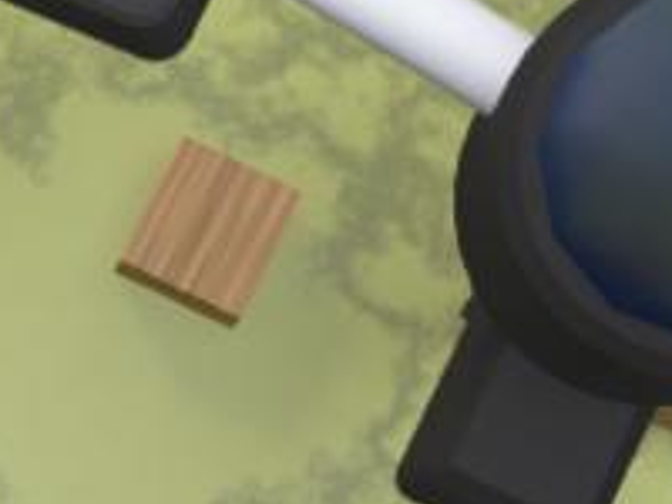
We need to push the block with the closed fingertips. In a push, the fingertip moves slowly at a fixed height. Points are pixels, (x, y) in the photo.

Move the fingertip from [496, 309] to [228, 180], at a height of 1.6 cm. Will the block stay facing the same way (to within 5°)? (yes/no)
no

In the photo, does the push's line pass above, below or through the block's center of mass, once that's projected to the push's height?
Above it

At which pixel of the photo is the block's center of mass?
[206, 232]

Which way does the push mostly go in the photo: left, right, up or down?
left
